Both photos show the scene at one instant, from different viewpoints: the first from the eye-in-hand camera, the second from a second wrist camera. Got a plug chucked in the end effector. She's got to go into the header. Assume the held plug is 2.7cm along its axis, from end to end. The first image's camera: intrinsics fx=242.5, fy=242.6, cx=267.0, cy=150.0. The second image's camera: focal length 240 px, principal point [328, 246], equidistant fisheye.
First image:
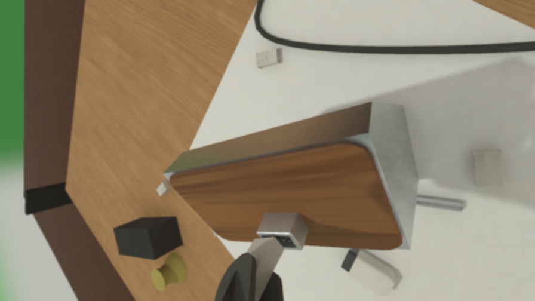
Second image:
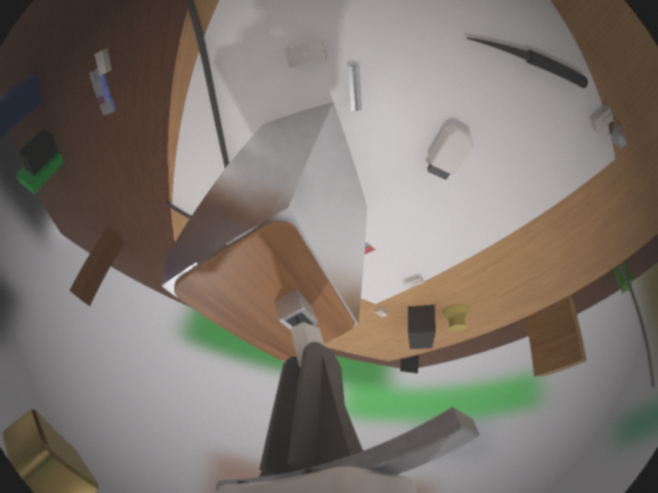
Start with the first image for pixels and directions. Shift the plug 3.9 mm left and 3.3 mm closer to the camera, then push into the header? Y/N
No. That move goes the wrong way. Tilt the plug's tail end 7.5° right and 2.9° farther from the camera, pivoting on its leading end. Twist it 13.0° clockwise, as seen from its tail end. Move the plug 3.9 mm right and 3.3 mm closer to the camera. Then push it straight in.
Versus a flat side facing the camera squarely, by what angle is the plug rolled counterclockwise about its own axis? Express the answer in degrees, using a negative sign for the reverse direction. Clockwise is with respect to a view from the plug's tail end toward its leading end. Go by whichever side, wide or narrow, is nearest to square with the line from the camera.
-33.5
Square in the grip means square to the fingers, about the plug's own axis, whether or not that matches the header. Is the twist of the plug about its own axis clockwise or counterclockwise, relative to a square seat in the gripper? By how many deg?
Clockwise, 8.0°
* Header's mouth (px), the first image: [278, 241]
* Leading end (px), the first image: [269, 243]
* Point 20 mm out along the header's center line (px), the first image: [263, 284]
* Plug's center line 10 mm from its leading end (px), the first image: [259, 261]
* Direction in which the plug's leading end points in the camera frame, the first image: [0.46, -0.55, 0.70]
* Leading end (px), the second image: [305, 328]
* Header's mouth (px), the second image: [300, 322]
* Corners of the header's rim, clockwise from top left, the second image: [284, 320], [301, 312], [314, 324], [298, 332]
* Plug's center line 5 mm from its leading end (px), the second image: [307, 337]
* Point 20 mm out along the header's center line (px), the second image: [313, 357]
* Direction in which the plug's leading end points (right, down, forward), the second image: [-0.28, -0.71, 0.64]
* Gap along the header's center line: 1.3 mm
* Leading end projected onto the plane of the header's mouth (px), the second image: [304, 326]
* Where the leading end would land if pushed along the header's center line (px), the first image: [270, 241]
